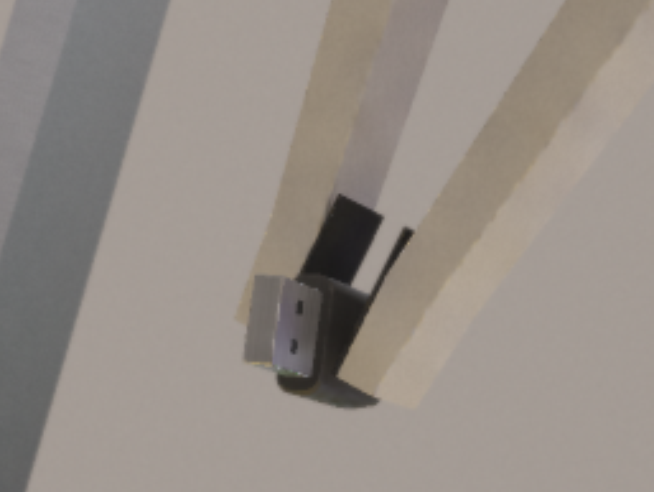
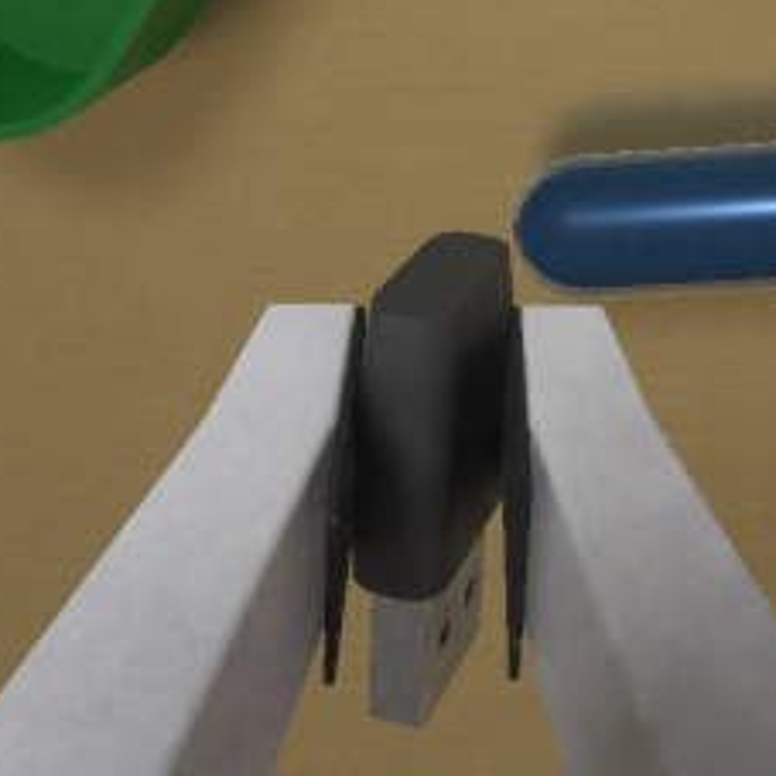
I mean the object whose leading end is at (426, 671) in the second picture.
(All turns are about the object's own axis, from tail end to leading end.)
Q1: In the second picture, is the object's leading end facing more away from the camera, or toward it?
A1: away
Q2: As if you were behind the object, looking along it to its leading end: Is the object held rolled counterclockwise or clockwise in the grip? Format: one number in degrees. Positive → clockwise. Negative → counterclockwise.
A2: 21
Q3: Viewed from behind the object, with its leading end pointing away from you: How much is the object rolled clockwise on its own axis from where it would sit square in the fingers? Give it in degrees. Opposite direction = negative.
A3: 21
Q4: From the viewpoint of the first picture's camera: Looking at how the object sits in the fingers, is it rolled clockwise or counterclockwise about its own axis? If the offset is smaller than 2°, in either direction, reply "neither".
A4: counterclockwise
